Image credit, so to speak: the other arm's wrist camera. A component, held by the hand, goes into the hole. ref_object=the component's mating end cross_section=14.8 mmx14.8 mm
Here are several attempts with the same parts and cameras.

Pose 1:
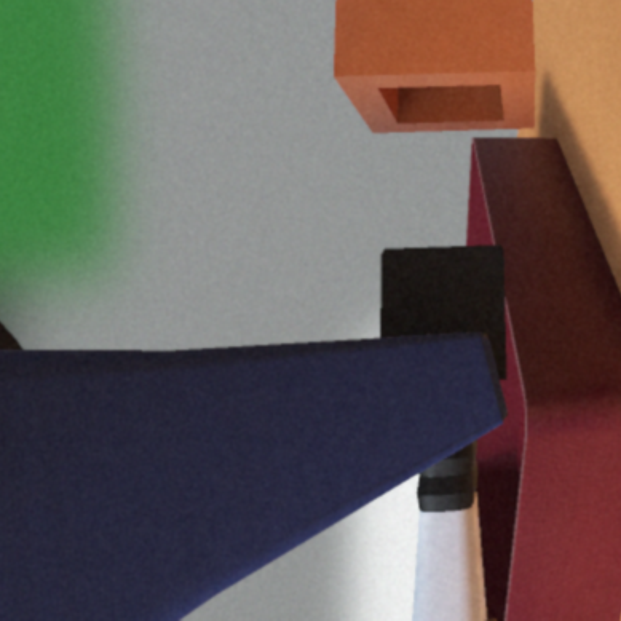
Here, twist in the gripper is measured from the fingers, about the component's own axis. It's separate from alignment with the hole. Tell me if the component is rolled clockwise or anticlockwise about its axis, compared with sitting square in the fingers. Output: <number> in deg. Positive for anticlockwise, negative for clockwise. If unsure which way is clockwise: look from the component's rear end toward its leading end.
2
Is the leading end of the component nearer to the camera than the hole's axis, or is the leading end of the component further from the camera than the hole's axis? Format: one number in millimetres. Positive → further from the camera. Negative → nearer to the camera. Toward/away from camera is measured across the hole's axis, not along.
0
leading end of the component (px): [447, 253]
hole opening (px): [445, 105]
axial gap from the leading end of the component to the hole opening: 20 mm

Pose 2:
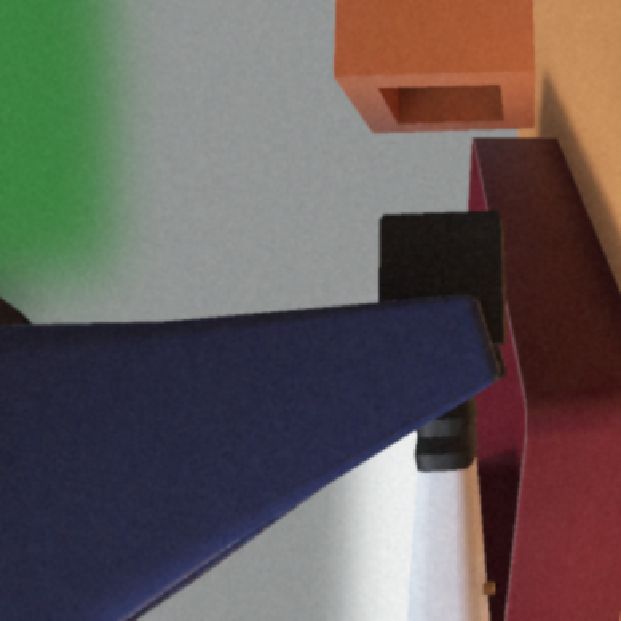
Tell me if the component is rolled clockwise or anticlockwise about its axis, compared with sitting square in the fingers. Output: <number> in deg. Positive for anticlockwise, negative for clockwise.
0
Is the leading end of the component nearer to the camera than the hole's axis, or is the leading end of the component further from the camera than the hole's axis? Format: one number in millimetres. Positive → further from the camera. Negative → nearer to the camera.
0
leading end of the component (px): [446, 221]
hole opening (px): [445, 105]
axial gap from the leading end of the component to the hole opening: 16 mm

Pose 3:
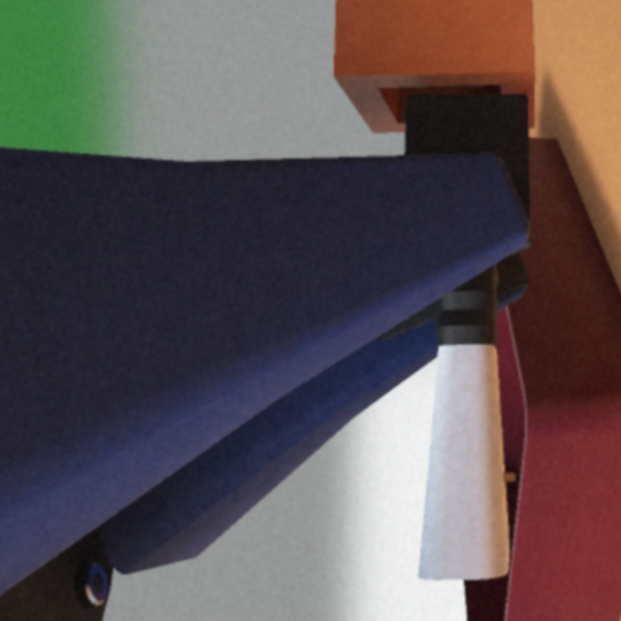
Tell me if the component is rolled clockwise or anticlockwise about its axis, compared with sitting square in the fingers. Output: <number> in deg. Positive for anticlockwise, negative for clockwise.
0
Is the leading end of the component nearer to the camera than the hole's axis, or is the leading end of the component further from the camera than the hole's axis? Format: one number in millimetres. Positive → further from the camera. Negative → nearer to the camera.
-5
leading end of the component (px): [471, 114]
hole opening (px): [445, 105]
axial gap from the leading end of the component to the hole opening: 3 mm

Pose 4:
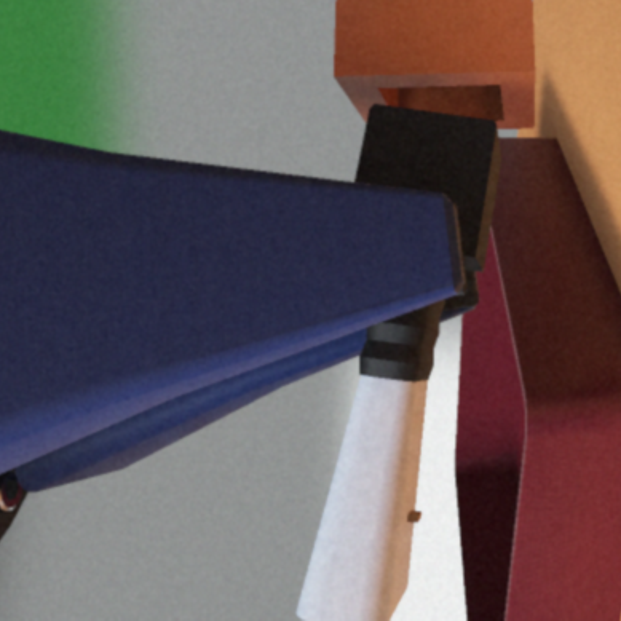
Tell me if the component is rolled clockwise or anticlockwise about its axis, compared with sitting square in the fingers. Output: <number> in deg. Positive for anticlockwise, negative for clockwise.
0
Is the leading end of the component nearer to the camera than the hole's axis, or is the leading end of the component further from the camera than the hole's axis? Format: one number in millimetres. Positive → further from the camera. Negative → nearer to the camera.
-9
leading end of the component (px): [441, 129]
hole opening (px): [445, 105]
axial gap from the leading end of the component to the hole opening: 6 mm

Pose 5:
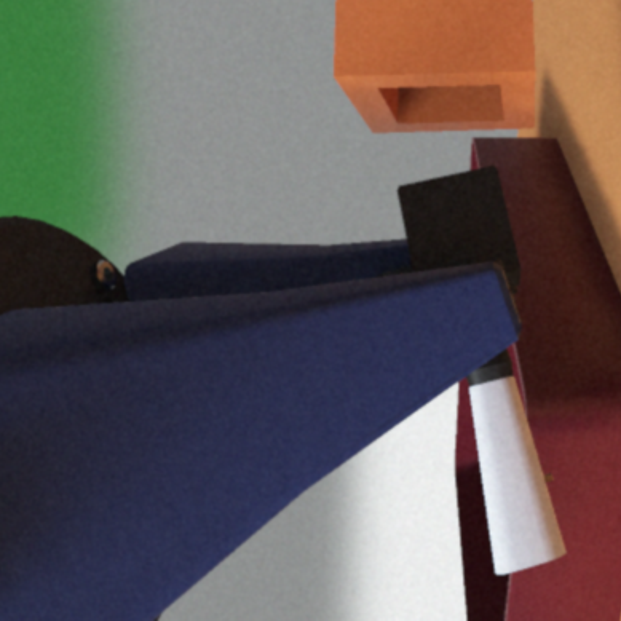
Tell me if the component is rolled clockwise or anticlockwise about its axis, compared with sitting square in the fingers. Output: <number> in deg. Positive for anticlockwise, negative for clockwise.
-4
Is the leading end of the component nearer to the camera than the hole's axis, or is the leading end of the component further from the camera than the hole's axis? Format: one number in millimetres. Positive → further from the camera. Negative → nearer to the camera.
16
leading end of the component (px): [449, 188]
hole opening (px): [445, 105]
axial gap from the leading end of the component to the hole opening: 8 mm

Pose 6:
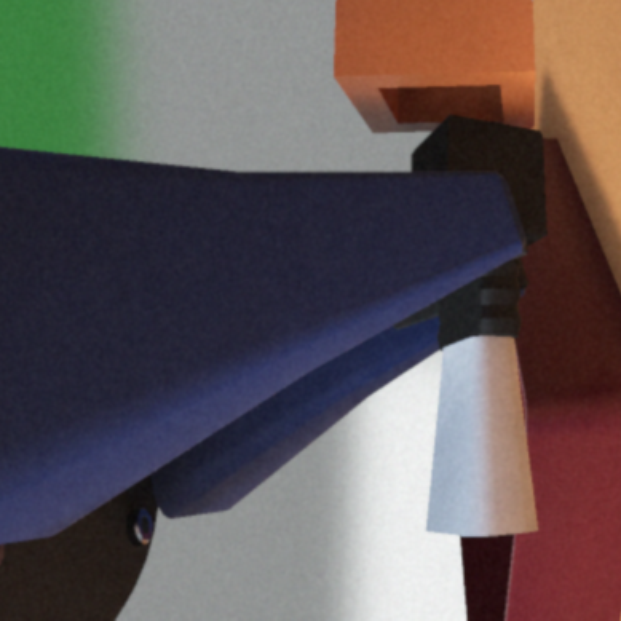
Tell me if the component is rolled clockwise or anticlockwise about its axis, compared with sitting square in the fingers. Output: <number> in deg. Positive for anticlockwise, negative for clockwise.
-28
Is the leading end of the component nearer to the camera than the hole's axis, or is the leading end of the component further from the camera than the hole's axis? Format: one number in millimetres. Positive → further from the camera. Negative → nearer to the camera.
10
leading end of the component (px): [475, 140]
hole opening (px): [445, 105]
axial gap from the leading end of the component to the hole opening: 2 mm

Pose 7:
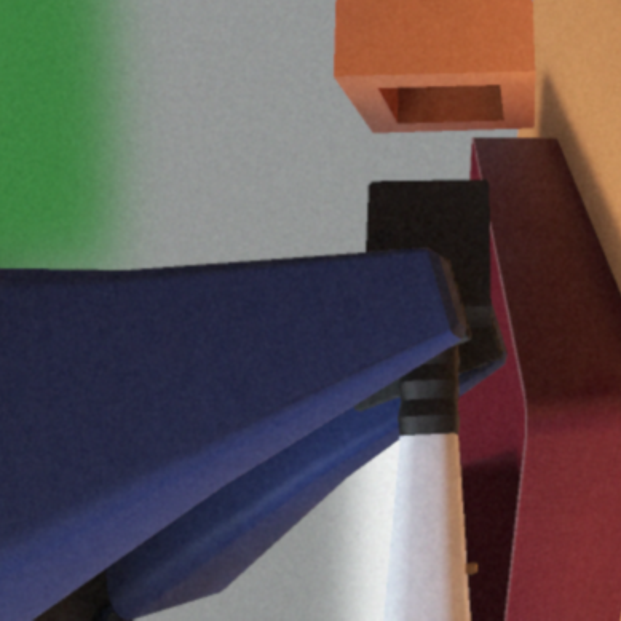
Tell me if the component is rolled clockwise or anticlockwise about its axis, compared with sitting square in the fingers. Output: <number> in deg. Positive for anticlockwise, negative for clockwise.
-12
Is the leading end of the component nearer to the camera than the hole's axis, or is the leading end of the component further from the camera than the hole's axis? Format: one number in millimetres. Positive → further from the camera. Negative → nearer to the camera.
0
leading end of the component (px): [433, 197]
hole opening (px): [445, 105]
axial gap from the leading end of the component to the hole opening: 13 mm

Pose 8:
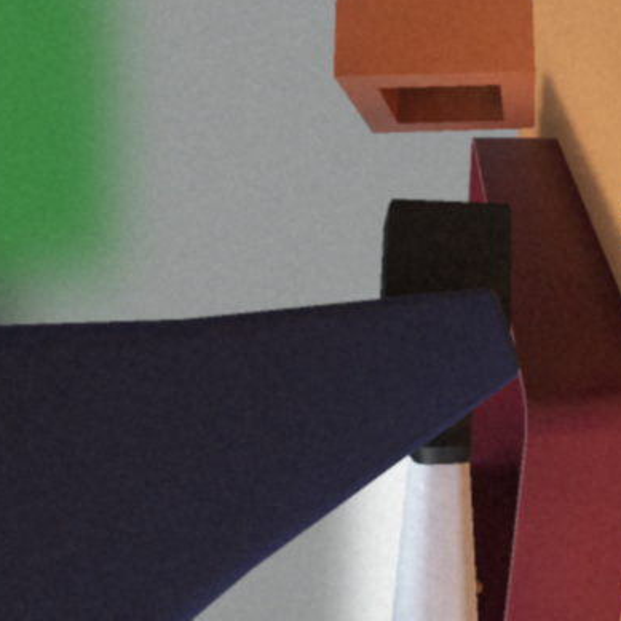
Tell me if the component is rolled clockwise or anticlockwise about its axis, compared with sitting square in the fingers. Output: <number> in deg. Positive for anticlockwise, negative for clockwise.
0
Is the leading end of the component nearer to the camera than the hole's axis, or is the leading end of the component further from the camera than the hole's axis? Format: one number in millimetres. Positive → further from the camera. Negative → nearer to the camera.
-2
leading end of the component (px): [444, 212]
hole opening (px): [445, 105]
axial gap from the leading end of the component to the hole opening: 15 mm
